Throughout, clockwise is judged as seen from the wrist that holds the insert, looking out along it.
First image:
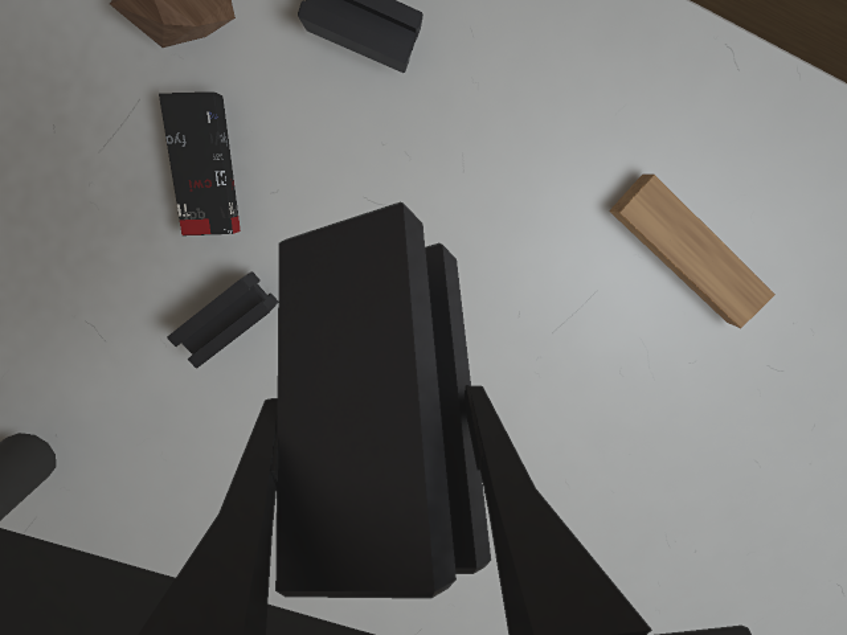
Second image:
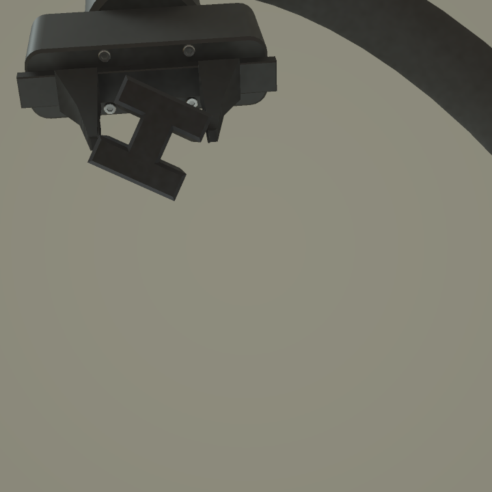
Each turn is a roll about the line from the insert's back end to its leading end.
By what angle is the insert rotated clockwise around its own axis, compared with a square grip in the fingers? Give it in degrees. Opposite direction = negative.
-28.5
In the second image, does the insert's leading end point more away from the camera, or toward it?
Toward
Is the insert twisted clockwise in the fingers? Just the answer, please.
No
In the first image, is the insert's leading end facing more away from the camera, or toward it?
Away
